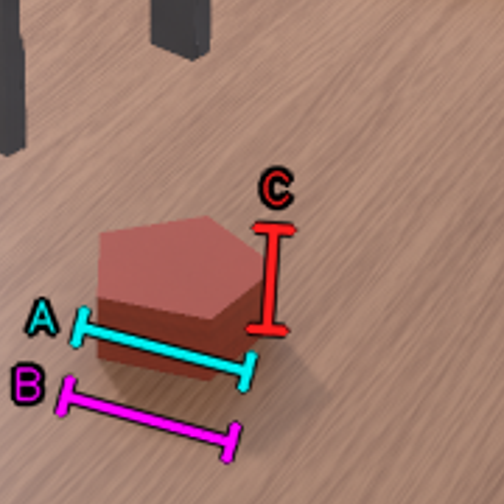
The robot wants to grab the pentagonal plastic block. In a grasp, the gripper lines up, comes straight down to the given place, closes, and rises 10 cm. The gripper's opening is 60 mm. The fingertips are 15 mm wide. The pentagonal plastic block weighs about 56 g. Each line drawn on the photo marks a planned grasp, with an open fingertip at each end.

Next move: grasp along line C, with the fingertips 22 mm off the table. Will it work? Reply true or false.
false
